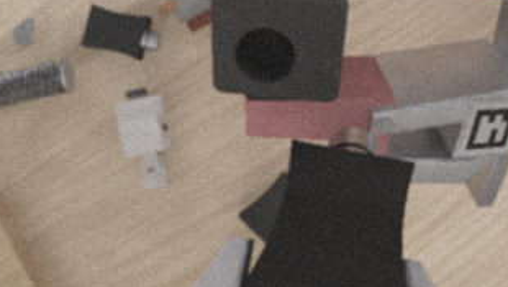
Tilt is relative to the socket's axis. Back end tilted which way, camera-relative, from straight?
Away from the camera.

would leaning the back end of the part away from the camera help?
no

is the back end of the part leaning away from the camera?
yes

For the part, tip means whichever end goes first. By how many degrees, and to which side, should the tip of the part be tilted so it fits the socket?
7° to the left

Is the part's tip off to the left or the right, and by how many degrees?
The right, 7°

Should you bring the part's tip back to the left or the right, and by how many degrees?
The left, 7°

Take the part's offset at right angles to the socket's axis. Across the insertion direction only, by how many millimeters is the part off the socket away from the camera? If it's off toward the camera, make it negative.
+19.3 mm

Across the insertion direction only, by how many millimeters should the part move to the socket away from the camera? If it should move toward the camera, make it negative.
-19.3 mm

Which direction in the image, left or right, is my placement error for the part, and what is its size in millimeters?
Right, 19.8 mm

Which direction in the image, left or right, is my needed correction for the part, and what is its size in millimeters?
Left, 19.8 mm

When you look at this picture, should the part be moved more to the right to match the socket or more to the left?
left
